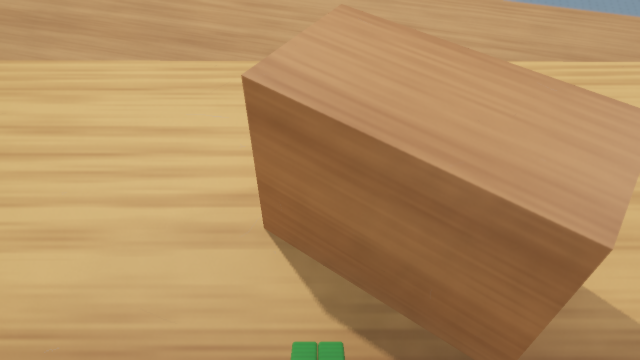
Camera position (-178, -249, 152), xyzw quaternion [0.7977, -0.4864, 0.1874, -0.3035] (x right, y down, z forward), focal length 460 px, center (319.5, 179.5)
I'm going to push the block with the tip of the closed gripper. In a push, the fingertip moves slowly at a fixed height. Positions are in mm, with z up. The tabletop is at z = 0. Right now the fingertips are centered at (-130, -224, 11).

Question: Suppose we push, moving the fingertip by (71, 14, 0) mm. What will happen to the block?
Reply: It slides, and turns clockwise by about 40° (seen from above).

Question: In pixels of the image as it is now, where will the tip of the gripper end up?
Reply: (368, 182)

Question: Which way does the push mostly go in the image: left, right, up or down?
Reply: up
